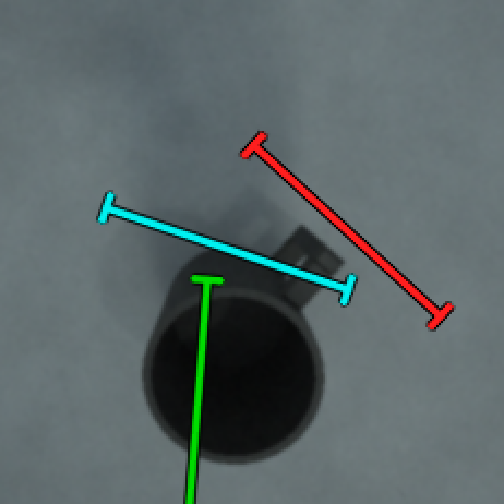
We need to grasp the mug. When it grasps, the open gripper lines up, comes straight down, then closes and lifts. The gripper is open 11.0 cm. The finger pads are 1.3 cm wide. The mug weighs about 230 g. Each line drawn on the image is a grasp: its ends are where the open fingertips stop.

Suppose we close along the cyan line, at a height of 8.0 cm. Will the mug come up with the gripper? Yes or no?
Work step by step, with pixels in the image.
Open fingertips: (106, 207) and (347, 289)
Way in: clear.
The fingers overlap it by 1.1 cm from their tips.
Width at the pads: 1.3 cm
Once gripped, the pads press on it head-on.
Weight: about 230 g
Center of mass: (239, 323), 4.4 cm horizontally from the middle of where it's gripped
The pads can hold that.
Answer: Yes
